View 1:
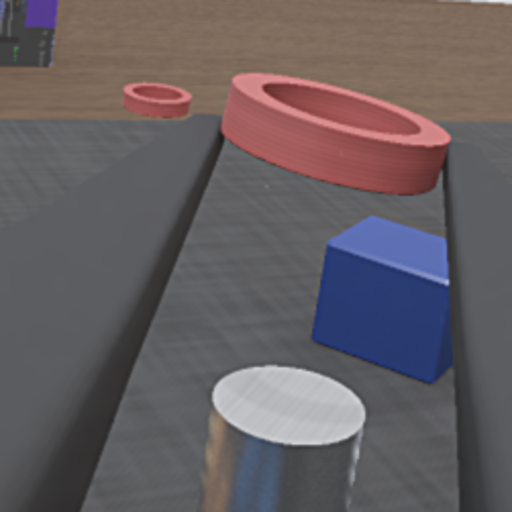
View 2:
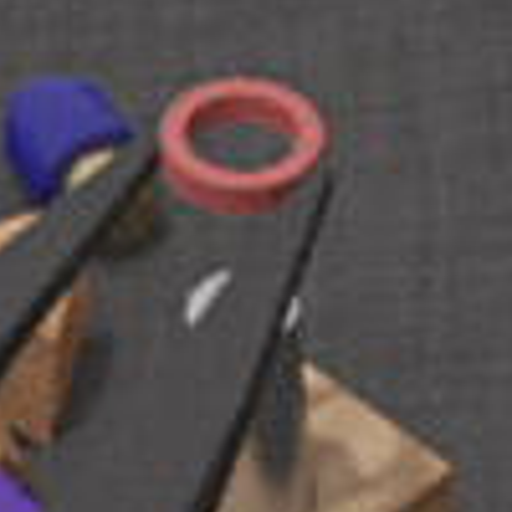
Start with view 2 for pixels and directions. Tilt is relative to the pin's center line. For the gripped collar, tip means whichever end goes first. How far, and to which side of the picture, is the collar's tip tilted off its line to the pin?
8° to the left

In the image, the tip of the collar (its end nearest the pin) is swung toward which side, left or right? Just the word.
left

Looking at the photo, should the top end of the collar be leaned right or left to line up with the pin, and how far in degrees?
Left, 8°

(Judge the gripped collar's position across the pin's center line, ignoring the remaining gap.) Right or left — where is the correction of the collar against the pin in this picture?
Left

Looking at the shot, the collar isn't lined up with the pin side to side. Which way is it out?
Right

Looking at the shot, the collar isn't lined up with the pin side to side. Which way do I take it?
Left

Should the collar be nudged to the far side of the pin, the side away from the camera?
No

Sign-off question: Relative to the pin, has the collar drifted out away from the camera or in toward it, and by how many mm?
Out away from the camera, 4 mm
